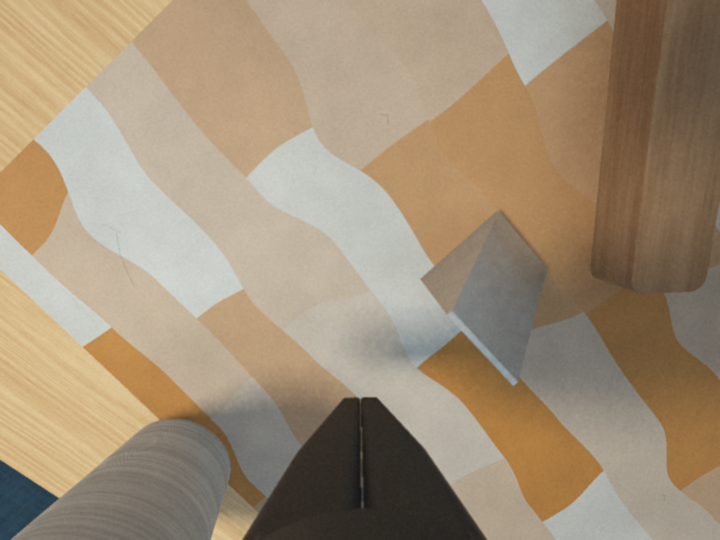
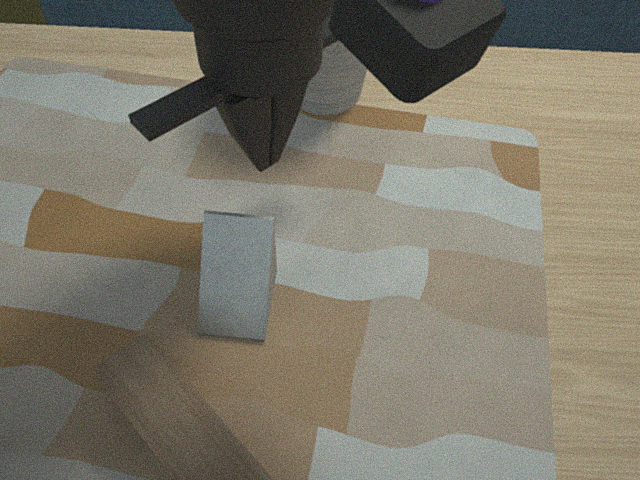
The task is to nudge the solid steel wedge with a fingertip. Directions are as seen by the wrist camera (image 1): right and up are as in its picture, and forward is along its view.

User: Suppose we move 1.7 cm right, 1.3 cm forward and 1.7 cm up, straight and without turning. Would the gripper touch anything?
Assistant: No.

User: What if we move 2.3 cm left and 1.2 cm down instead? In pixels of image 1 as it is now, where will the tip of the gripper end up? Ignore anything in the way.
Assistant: (300, 432)

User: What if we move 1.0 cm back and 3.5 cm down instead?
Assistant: (360, 510)

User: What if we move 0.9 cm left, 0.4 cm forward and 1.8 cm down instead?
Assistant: (337, 443)

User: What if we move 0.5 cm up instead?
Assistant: (360, 388)
